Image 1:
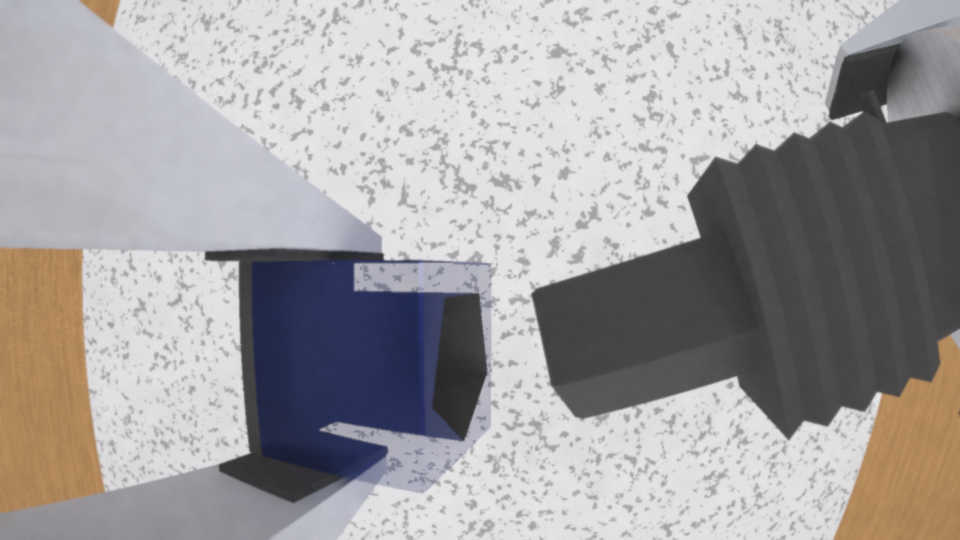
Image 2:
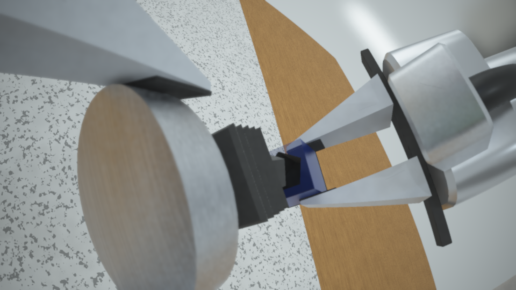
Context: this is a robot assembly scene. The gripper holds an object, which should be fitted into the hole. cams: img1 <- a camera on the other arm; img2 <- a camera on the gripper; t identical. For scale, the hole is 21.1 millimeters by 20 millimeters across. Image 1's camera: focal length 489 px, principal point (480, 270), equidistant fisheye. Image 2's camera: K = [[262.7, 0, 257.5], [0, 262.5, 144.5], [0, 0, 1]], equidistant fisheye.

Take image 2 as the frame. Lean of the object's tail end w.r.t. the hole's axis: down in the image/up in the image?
Down
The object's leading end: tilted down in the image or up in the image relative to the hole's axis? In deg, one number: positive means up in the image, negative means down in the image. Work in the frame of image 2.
+13.2
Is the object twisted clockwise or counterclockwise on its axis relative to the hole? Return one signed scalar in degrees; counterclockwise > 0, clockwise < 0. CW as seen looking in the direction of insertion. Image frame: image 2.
-0.2
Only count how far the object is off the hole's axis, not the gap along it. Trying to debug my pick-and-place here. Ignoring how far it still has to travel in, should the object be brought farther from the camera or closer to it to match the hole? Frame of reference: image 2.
Closer
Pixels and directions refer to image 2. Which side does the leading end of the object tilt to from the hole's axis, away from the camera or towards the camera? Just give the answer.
Away
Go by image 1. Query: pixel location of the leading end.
(555, 348)
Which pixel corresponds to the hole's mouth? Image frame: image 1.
(463, 362)
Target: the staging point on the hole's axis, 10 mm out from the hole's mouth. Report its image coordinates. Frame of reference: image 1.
(538, 367)
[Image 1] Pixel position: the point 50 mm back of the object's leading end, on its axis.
(897, 238)
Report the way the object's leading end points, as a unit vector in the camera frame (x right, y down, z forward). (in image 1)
[-0.91, 0.29, 0.28]
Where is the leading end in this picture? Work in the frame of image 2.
(268, 172)
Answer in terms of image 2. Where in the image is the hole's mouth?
(283, 171)
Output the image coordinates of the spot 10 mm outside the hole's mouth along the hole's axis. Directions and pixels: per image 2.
(274, 167)
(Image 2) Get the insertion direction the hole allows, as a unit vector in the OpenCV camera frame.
[0.49, 0.28, 0.83]
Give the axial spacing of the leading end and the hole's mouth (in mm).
12 mm
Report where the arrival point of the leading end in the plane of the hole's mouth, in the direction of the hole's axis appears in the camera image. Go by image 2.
(279, 177)
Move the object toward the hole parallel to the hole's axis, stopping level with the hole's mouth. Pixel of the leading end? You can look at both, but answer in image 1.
(470, 344)
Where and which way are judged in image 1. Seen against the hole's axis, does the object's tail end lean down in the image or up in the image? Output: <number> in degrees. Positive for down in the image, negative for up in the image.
-16.8
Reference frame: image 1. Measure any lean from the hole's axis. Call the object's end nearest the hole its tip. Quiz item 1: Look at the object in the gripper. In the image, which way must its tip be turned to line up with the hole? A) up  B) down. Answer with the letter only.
A
